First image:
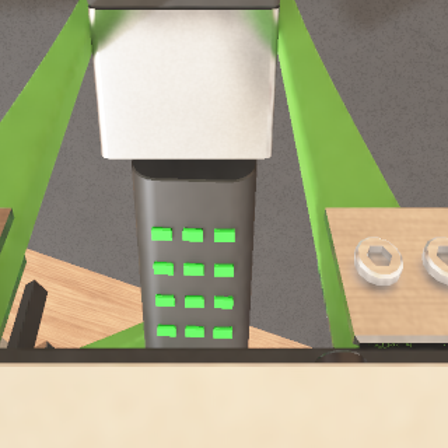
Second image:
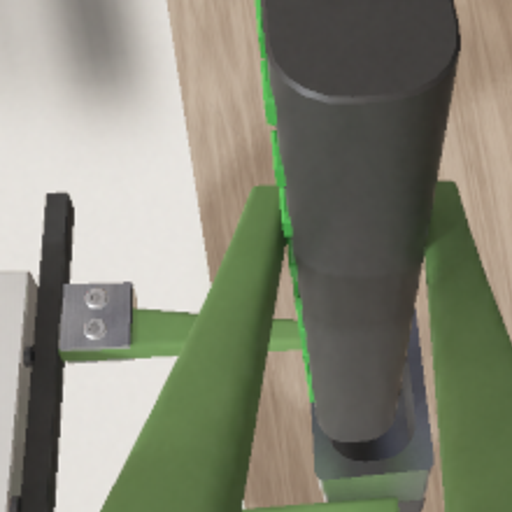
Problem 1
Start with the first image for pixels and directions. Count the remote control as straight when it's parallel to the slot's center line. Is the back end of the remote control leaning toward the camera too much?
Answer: No
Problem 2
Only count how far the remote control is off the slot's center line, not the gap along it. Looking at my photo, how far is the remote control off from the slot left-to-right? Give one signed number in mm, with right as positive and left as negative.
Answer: +1.4 mm
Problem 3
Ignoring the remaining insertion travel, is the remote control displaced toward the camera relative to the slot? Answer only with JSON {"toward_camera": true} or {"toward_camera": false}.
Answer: {"toward_camera": true}
